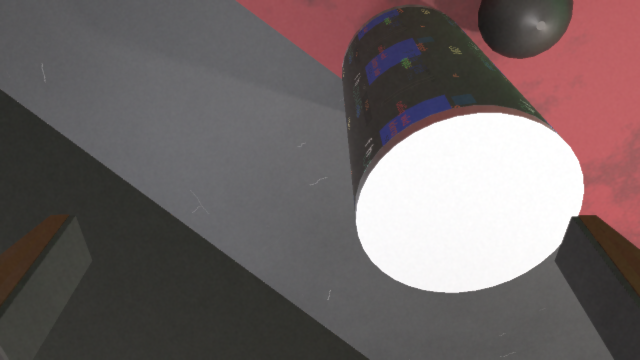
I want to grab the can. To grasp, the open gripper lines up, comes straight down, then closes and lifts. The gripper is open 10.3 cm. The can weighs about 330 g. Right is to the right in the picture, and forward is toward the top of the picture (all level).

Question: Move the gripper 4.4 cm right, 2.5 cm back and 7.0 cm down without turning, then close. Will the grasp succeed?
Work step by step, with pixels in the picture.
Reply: Open fingertips: (303, 167) and (580, 167)
Their height above the table: 8.5 cm
Way in: clear.
The fingers overlap it by 3.7 cm from their tips.
Width at the pads: 6.5 cm
Once gripped, the pads press on it head-on.
Weight: about 330 g
Center of mass: (427, 123), 0.6 cm horizontally from the middle of where it's gripped
The pads can hold that.
Answer: Yes.

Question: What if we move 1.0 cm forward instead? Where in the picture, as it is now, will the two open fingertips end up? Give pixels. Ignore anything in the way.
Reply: (71, 201) and (575, 201)

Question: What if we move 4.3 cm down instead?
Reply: (147, 143) and (498, 142)
